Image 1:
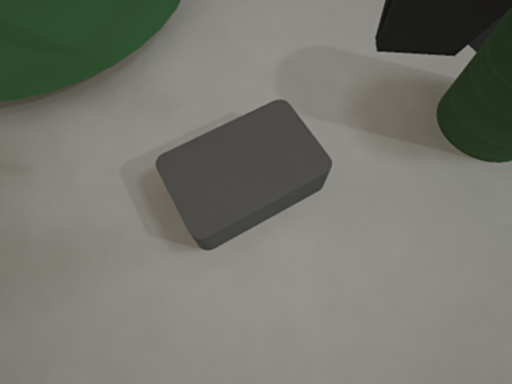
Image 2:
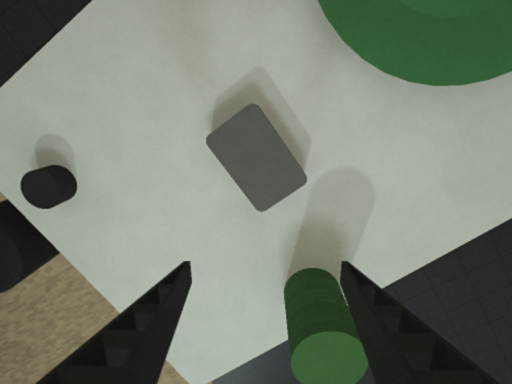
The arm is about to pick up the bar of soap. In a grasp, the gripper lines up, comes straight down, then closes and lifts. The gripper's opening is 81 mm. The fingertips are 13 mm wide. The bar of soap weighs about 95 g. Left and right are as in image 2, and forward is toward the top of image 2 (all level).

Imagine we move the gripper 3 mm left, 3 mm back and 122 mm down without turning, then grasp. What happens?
It slips out as the fingers close.

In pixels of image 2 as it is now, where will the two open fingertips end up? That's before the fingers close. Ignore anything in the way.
(219, 203) and (304, 203)

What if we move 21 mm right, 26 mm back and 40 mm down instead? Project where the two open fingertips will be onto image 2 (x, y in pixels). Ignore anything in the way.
(236, 273) and (353, 273)

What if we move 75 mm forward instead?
(181, 131) and (354, 129)
